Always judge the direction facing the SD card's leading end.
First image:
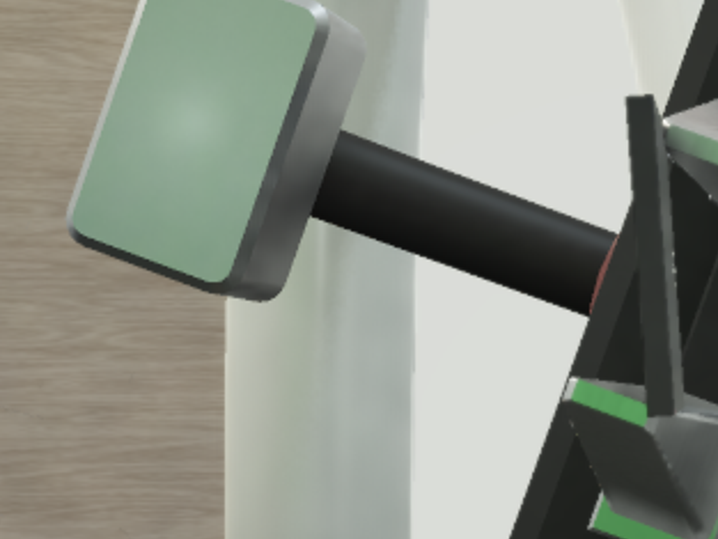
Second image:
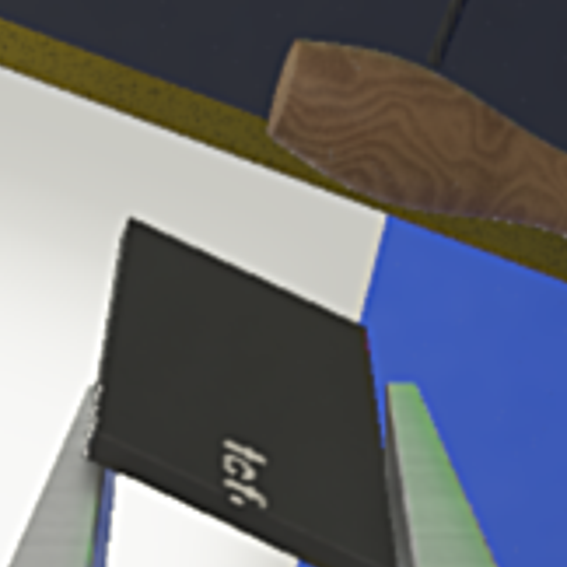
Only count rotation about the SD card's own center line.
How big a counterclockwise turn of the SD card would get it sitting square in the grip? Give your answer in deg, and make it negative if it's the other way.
-24
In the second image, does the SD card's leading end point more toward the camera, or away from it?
Away
